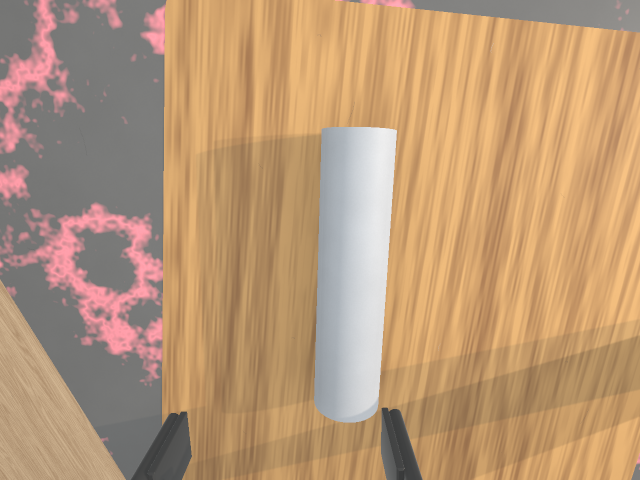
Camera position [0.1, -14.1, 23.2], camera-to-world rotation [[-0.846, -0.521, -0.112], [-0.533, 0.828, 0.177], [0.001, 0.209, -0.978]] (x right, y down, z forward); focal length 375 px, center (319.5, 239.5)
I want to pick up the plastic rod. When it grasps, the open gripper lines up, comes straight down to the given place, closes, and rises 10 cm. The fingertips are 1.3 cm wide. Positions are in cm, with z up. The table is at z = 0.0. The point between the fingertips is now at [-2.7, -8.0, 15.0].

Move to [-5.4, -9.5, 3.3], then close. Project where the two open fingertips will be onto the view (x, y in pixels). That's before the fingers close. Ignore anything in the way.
[316, 285] and [402, 284]

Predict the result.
It slips out of the fingers as they lift.

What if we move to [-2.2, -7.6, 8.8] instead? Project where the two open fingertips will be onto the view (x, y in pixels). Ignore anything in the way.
[224, 328] and [340, 326]

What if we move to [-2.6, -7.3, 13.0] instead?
[197, 401] and [354, 398]

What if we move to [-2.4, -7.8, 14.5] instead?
[179, 421] and [361, 417]

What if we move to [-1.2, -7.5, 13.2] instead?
[157, 379] and [319, 376]

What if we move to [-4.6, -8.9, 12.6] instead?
[281, 386] and [433, 383]

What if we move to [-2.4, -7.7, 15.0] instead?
[171, 438] and [362, 434]
